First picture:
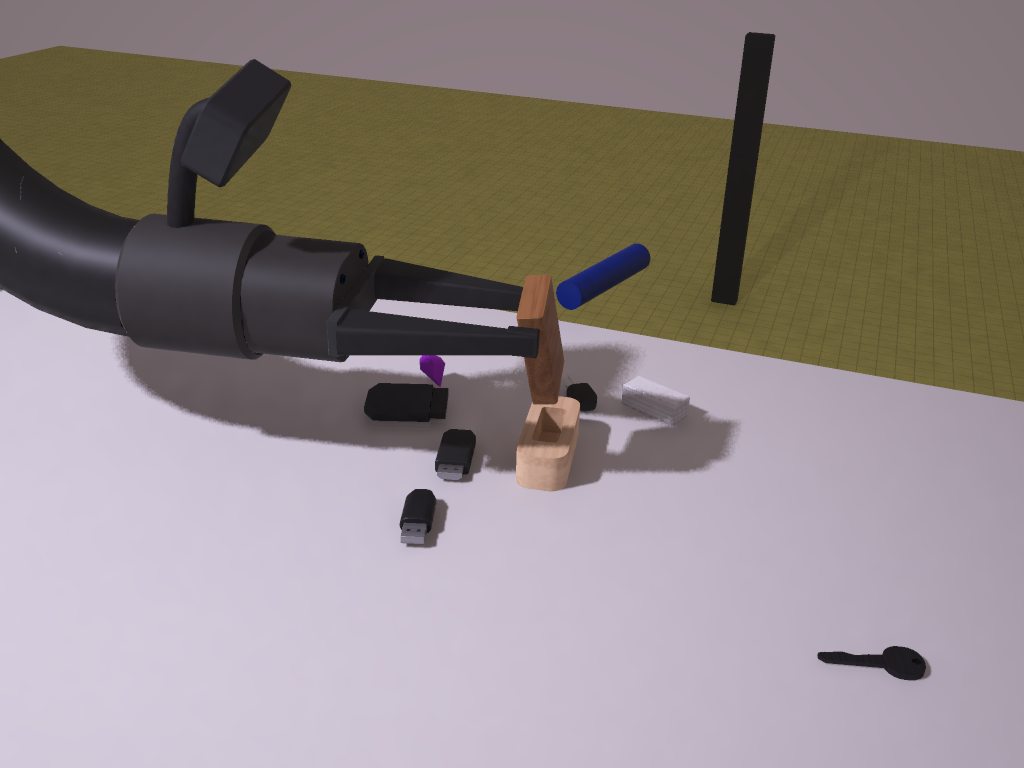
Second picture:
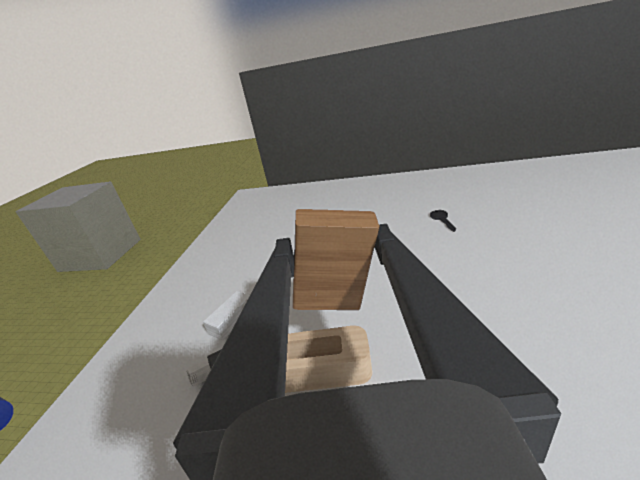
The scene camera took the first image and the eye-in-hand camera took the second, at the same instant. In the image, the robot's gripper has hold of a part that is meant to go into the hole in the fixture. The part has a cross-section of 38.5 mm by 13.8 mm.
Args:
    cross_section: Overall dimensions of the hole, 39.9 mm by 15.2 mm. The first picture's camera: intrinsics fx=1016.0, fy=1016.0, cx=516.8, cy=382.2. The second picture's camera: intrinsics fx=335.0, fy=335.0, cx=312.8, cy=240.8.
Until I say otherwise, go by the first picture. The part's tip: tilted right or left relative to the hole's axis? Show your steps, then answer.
Tip at x=548, y=381
50 mm back along its center line: x=536, y=308
If it were straight, that would be at x=552, y=297
The difference has a component of 15.9 px left
At about 1.91 px/mm, that's 15.9 / 1.91 = 8.3 mm
Its tail end leans asin(8.3 / 50) = 10° that way, so its tip points right
Final answer: right

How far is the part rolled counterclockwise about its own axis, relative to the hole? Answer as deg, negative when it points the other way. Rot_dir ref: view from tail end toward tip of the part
2

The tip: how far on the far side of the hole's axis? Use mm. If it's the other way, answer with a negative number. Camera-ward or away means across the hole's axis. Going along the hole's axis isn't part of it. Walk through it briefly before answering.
The first picture: tip at x=548, y=381, hole at x=549, y=424
The second picture: tip at x=326, y=300, hole at x=310, y=347
Let g be the gap along the axis, d the offset away from the first picture's camera, and s the offset to the right in the first picture
s ≈ -1.9 mm
In the first picture it looks 23.5 mm out along the axis: 0.86 g + 0.5 d = 23.5
In the second picture it looks 15.4 mm across the axis (right is positive): -1.0 d + 0.08 s = 15.4
Solving: g = 36.4 mm, d = -15.6 mm
Final answer: -15.6

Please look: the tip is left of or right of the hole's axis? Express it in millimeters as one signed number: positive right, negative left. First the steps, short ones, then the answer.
Tip at x=548, y=381, hole at x=549, y=424
Gap along the axis ≈ 36.3 mm
Pushed straight in, it lands at x=545, y=437
Its miss has a component of 3.3 px left
Scale that way ≈ 1.74 px/mm
Offset = 3.3 / 1.74 = 1.9 mm
Final answer: -1.9

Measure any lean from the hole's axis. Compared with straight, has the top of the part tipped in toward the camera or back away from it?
It has tipped 12 degrees in toward the camera.

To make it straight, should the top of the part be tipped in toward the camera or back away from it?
It should be tipped 12 degrees back away from the camera.
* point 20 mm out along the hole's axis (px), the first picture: x=551, y=394
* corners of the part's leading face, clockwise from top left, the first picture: x=540, y=359, x=564, y=358, x=557, y=404, x=531, y=404
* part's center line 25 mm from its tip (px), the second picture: x=330, y=269
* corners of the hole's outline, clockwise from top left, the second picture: x=280, y=342, x=340, y=334, x=342, y=353, x=278, y=361
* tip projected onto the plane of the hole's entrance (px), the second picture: x=335, y=344

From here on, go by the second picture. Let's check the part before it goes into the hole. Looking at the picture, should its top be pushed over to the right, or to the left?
Left

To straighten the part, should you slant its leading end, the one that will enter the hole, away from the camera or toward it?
toward

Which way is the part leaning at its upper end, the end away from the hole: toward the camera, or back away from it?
Toward the camera

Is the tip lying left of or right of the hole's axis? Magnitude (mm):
15.5 mm right
